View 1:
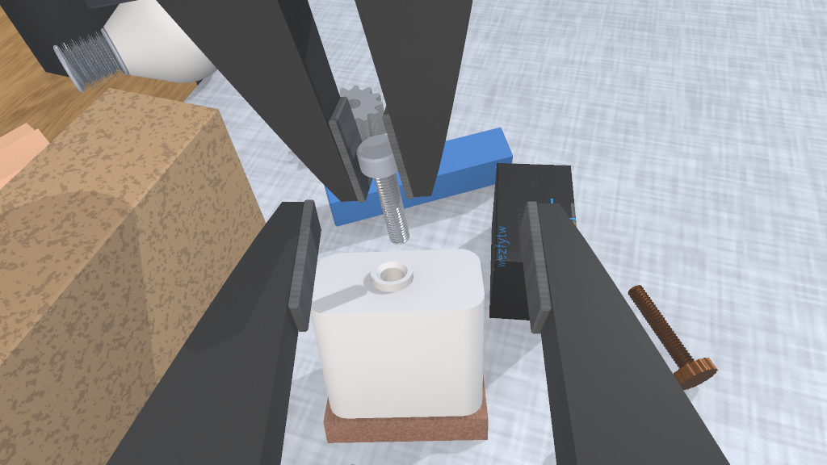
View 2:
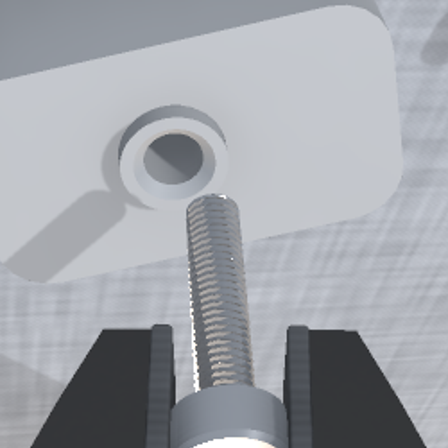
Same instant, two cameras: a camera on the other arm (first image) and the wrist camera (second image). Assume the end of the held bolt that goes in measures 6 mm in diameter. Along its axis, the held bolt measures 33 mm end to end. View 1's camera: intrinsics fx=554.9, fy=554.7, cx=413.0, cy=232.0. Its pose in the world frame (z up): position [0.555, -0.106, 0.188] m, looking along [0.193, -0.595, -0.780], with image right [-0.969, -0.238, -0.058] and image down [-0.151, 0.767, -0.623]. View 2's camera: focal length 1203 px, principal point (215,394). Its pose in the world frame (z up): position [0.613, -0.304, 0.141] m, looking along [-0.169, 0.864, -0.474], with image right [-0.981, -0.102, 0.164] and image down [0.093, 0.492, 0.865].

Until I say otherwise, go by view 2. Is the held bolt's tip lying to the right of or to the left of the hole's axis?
Right

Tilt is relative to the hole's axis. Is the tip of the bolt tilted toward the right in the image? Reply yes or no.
yes

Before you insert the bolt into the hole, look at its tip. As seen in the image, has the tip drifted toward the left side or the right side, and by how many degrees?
The right side, 5 degrees

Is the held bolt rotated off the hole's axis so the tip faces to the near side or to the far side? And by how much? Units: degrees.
Near side, 11 deg

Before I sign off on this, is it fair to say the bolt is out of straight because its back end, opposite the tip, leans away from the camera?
Yes

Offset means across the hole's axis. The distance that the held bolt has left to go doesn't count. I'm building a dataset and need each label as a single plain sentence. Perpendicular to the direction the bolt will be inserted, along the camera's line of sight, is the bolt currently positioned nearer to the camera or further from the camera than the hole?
It is positioned nearer to the camera.

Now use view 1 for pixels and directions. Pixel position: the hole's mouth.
(391,271)

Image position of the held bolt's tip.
(400,237)

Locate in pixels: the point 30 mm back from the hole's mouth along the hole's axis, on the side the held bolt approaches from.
(383,184)

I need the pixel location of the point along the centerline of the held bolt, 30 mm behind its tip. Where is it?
(380,155)

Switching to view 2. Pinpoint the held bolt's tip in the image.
(212,211)

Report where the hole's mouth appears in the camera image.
(174,165)

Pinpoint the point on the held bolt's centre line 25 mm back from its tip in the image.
(226,400)

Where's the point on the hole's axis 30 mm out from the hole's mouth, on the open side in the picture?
(202,333)

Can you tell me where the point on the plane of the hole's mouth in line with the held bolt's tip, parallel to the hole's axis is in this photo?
(200,153)

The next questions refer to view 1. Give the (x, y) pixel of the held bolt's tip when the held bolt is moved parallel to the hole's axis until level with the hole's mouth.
(402,269)

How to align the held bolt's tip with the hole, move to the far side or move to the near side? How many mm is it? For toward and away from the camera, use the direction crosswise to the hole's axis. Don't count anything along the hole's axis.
Near side, 1 mm

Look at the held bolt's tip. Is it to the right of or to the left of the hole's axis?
Right
